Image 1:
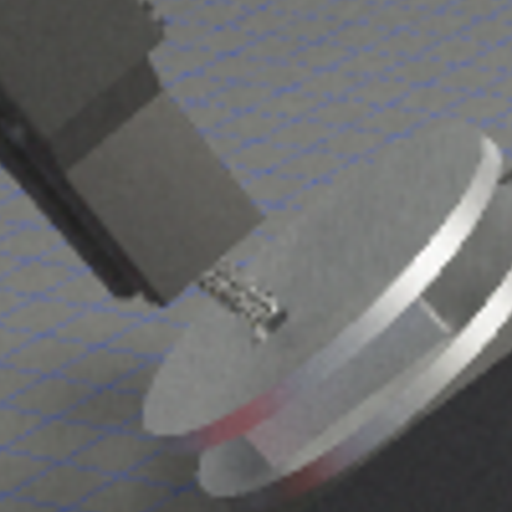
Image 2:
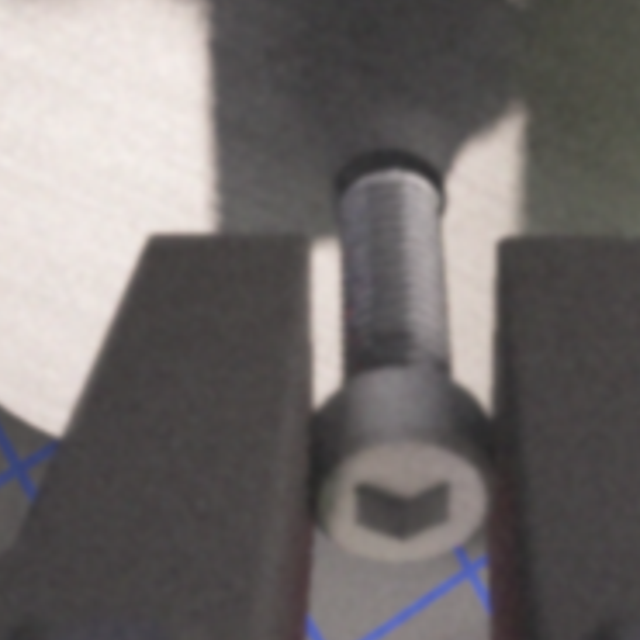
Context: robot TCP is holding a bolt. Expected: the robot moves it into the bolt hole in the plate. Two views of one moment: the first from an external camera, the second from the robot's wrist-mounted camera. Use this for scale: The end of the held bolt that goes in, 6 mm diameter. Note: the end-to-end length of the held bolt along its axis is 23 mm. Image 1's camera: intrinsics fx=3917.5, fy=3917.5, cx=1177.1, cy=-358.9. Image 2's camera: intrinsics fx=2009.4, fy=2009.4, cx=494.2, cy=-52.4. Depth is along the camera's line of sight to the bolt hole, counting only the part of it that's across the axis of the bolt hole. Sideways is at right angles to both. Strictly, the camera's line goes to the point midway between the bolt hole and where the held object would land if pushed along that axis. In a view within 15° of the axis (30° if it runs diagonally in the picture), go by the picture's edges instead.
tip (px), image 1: [264, 314]
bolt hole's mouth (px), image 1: [269, 327]
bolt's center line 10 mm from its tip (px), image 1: [214, 273]
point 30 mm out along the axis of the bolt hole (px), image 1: [136, 182]
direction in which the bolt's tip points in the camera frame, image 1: [0.65, 0.67, 0.36]
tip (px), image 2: [390, 209]
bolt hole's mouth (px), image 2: [388, 200]
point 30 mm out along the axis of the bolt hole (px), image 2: [387, 544]
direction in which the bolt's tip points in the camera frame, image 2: [-0.07, -0.52, 0.85]
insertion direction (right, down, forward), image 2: [-0.05, -0.41, 0.91]
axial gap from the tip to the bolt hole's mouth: 2.0 mm
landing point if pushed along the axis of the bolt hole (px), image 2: [390, 191]
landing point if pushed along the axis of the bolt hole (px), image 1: [272, 324]
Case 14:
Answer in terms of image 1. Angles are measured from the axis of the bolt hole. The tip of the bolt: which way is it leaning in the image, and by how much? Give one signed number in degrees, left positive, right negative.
-7°
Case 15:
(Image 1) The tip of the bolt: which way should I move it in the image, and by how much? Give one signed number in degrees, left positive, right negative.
7°
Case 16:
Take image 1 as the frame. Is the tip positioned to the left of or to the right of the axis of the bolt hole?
right
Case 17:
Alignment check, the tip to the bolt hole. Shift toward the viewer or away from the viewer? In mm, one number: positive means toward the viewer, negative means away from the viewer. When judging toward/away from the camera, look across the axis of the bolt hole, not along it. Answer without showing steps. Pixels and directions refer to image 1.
0.0
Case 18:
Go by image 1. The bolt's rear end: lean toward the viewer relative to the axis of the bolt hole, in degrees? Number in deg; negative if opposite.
+3
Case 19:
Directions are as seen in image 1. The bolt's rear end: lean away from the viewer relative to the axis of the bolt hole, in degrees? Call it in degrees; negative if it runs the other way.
-3
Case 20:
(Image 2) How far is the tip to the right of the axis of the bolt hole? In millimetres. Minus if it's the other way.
+0.1
